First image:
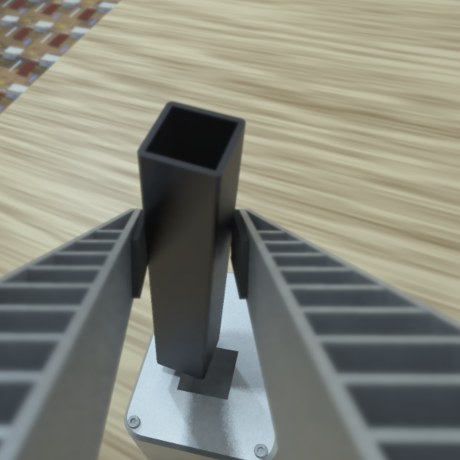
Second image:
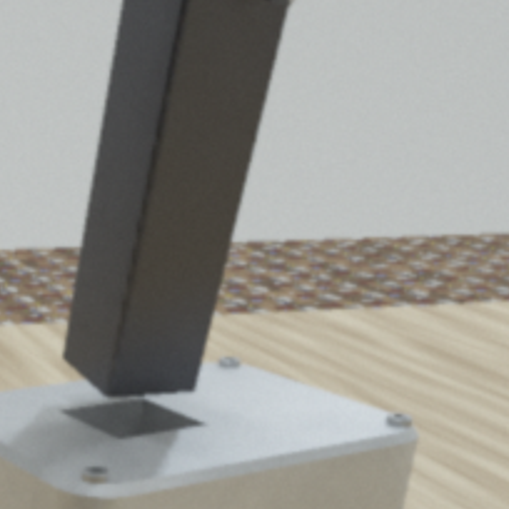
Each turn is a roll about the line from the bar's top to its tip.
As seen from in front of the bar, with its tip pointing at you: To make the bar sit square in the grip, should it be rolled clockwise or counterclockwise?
Clockwise
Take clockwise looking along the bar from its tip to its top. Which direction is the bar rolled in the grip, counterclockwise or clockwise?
Counterclockwise
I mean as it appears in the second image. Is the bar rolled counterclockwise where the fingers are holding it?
No
